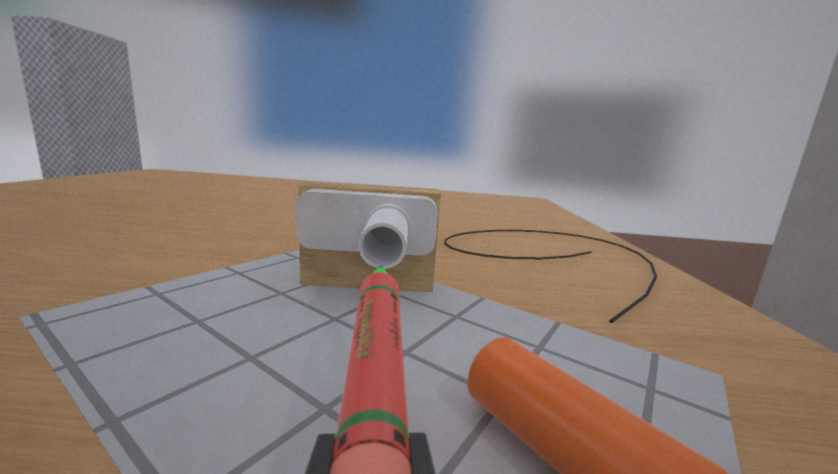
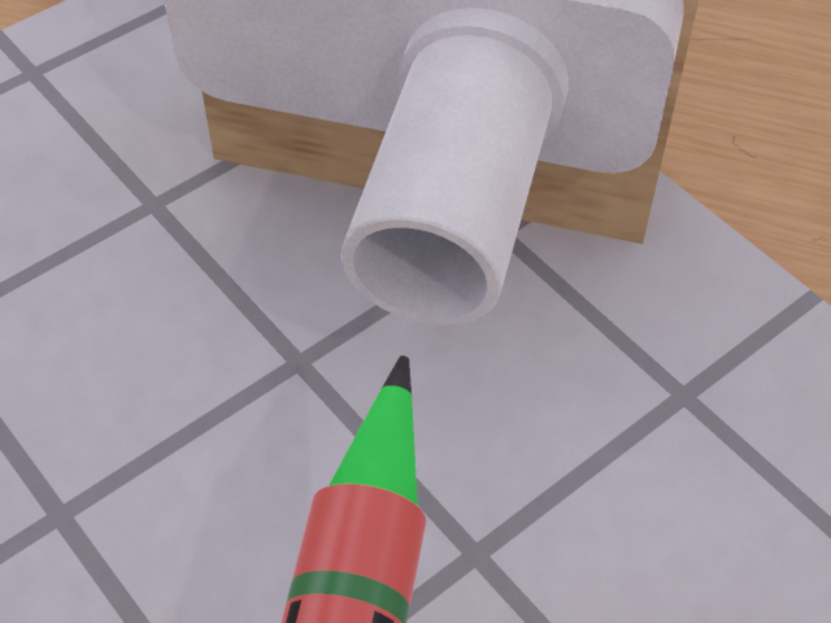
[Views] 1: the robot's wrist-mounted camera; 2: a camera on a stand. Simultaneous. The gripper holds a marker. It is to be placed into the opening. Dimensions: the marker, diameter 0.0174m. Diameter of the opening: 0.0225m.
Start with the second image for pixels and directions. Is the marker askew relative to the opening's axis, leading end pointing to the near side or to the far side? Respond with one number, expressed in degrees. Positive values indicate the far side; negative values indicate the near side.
-1
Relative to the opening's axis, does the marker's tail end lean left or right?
Right
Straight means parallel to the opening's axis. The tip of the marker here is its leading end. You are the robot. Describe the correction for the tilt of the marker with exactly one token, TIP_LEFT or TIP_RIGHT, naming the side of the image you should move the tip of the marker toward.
TIP_RIGHT
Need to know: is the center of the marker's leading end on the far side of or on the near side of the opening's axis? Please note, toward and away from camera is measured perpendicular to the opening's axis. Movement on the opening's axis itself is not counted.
Far side
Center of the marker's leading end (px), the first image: (380, 266)
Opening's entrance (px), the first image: (382, 246)
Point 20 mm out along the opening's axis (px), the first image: (379, 257)
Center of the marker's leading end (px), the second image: (404, 358)
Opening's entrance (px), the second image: (419, 274)
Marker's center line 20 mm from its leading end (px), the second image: (379, 466)
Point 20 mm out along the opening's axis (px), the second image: (386, 373)
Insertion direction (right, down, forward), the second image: [0.25, -0.77, 0.59]
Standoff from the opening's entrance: 11.3 mm
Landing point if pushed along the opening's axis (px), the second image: (421, 304)
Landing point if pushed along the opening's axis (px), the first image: (382, 260)
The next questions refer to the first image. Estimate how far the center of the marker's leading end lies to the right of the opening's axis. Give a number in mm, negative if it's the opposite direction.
+2.1
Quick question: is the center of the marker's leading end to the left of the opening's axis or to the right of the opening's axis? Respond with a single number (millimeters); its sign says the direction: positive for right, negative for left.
+2.1
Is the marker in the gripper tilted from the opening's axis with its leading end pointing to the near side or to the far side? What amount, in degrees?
1 degree to the near side
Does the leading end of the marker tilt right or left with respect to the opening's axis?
Left
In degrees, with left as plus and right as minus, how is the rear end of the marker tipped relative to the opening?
-4°
